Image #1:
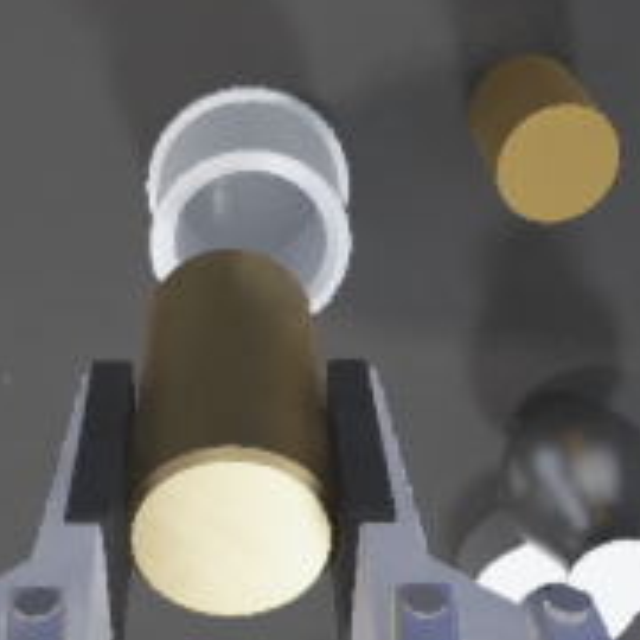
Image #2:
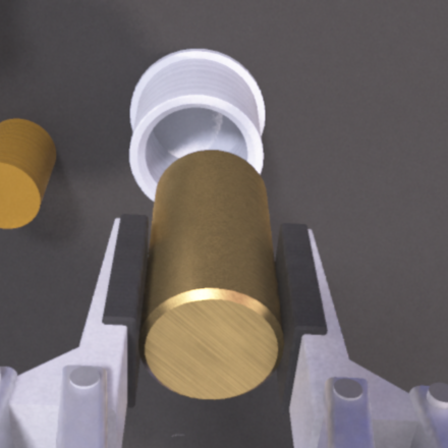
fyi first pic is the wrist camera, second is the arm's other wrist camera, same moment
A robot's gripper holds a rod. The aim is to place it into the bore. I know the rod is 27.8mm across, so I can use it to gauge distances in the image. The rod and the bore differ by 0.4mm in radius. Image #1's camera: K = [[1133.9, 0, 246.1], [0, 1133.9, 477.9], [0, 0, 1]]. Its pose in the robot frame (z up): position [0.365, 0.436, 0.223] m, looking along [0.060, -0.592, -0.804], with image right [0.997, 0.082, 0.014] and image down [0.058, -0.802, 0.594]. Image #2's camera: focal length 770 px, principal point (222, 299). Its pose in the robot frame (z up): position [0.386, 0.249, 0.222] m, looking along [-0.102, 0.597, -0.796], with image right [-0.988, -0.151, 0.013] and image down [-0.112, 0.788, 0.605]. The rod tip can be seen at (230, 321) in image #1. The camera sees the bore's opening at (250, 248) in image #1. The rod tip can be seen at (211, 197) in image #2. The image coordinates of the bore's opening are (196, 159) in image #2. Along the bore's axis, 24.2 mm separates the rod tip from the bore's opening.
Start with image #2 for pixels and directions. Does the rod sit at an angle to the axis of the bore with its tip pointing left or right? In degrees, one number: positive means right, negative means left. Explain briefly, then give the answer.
Tip at (211, 197)
50 mm back along its center line: (211, 324)
If it were straight, that would be at (211, 324)
The difference has a component of 0.0 px right
At about 5.07 px/mm, that's 0.0 / 5.07 = 0.0 mm
Its tail end leans asin(0.0 / 50) = 0° that way
Answer: 0

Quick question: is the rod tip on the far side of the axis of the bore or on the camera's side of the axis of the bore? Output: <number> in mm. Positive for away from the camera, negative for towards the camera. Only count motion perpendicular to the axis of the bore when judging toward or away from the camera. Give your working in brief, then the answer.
Image #2: tip at (211, 197), bore at (196, 159)
Image #1: tip at (230, 321), bore at (250, 248)
Let g be the gap along the axis, d the offset away from image #2's camera, and s the offset to the right in image #2
s ≈ 3.9 mm
In image #2 it looks 9.3 mm out along the axis: 0.45 g + 0.89 d - 0.02 s = 9.3
In image #1 it looks 11.9 mm out along the axis: 0.42 g - 0.91 d + 0.01 s = 11.9
Solving: g = 24.4 mm, d = -1.8 mm
Answer: -1.8
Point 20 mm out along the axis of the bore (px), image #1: (252, 299)
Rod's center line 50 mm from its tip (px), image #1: (230, 503)
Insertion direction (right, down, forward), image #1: [-0.01, -0.59, 0.80]
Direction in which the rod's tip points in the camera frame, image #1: [-0.01, -0.59, 0.80]
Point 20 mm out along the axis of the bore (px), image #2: (195, 195)
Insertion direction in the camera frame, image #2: [-0.01, -0.61, 0.80]
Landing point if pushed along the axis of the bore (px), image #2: (210, 153)
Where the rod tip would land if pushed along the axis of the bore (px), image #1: (229, 258)
